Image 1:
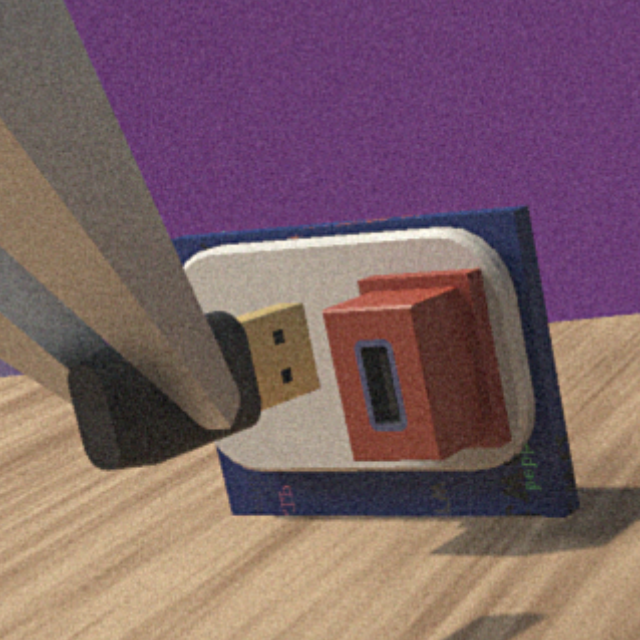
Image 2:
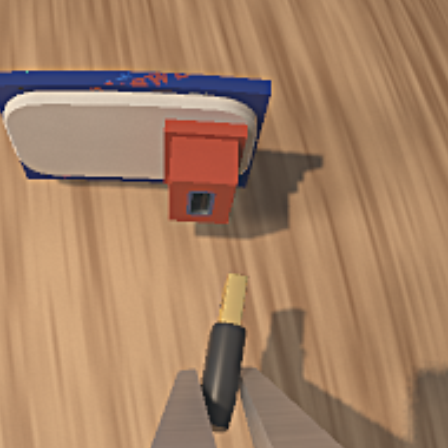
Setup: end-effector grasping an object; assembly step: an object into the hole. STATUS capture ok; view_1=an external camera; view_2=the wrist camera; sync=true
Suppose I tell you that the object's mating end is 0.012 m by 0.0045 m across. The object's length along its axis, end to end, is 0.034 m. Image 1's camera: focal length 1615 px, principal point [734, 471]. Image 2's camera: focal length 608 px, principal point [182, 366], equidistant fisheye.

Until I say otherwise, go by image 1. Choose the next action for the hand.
Tilt the object's tail end 7° nearer to the camera, pivoting on its tip. Move the object 9.7 mm toward the bottom of the picture and 11.7 mm further from the camera. Then slide it straight in.
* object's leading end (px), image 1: [301, 345]
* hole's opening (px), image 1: [381, 385]
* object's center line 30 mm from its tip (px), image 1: [123, 407]
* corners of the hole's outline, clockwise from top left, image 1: [359, 347], [386, 345], [402, 424], [375, 424]
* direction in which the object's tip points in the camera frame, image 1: [0.50, -0.31, 0.81]
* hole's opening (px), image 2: [200, 203]
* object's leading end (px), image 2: [235, 282]
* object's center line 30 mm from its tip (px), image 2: [215, 409]
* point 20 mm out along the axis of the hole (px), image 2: [197, 273]
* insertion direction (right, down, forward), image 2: [0.05, -0.98, 0.20]
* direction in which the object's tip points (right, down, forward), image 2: [0.17, -0.97, 0.19]
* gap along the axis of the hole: 26.2 mm
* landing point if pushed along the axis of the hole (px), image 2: [237, 183]
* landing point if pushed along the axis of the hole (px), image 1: [410, 302]
